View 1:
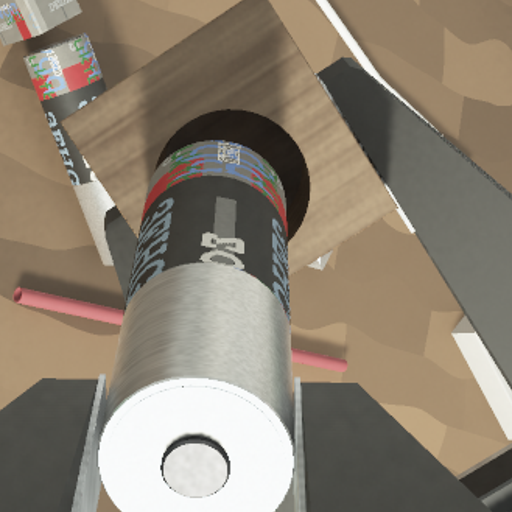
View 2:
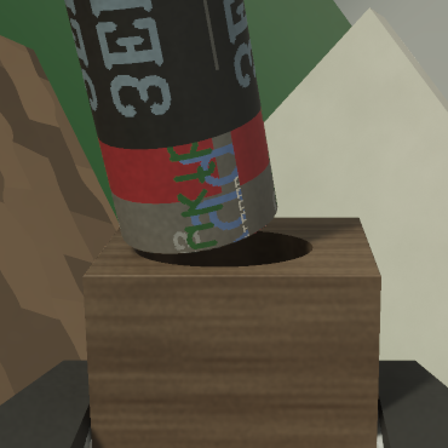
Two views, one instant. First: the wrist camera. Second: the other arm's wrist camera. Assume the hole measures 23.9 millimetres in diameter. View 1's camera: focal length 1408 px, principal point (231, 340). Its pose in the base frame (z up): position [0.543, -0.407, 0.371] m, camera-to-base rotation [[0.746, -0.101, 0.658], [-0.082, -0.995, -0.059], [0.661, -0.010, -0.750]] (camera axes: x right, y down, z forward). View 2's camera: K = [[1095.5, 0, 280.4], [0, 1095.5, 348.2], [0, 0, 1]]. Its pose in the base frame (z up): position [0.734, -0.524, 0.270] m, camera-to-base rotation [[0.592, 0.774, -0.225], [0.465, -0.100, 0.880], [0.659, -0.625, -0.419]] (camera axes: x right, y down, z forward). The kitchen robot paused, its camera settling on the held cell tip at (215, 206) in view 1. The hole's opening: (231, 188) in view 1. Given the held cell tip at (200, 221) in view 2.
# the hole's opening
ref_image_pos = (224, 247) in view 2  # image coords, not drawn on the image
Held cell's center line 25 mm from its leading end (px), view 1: (210, 278)
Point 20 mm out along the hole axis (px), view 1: (229, 206)
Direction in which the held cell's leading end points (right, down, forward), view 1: [0.02, -0.47, 0.88]
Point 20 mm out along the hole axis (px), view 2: (221, 94)
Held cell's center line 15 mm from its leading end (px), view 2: (177, 112)
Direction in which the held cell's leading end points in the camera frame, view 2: [0.15, 0.86, 0.49]
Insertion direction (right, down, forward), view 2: [0.00, 0.96, 0.30]
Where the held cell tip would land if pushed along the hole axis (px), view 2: (200, 247)
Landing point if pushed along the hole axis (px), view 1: (216, 202)

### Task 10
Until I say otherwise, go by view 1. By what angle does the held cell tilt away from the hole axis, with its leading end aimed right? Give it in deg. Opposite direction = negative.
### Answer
0

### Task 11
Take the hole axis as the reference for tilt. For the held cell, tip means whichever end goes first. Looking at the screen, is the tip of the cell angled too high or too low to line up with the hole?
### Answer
Too high

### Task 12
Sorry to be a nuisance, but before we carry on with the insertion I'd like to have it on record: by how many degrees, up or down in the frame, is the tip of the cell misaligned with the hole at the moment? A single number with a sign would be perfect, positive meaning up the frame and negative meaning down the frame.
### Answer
+15°

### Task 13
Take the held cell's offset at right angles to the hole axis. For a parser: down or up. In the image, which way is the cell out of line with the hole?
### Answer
down

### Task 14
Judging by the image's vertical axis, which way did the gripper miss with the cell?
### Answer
Down

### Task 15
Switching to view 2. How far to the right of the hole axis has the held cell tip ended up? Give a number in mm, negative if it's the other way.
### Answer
-3.1

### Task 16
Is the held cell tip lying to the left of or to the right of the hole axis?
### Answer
Left
